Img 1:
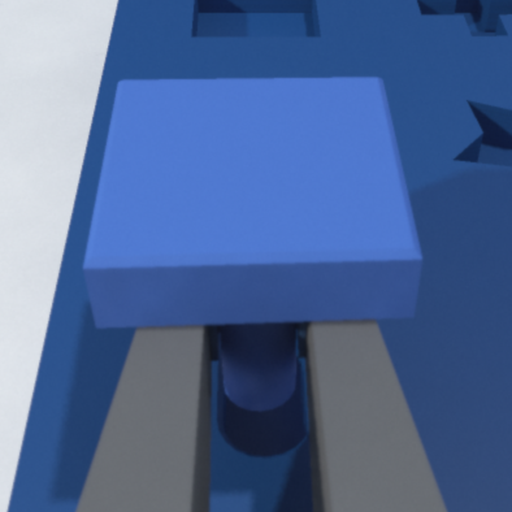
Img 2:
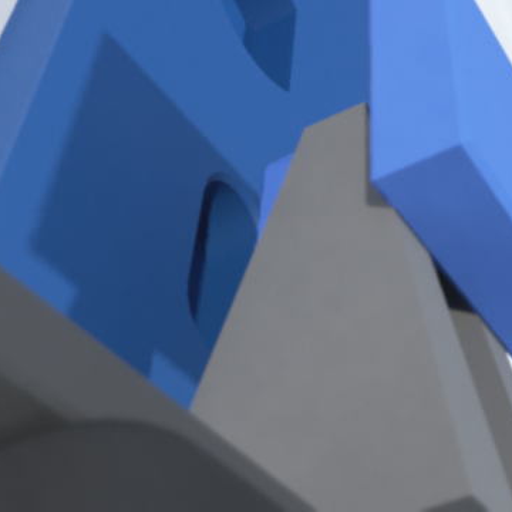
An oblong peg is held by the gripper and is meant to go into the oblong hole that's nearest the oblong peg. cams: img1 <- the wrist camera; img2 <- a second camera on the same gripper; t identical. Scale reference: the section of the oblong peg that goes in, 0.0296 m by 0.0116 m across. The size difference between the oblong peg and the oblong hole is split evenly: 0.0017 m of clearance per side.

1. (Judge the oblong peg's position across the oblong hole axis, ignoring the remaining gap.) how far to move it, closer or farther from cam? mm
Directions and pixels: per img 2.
farther, 1 mm
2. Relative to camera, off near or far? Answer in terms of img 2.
Near
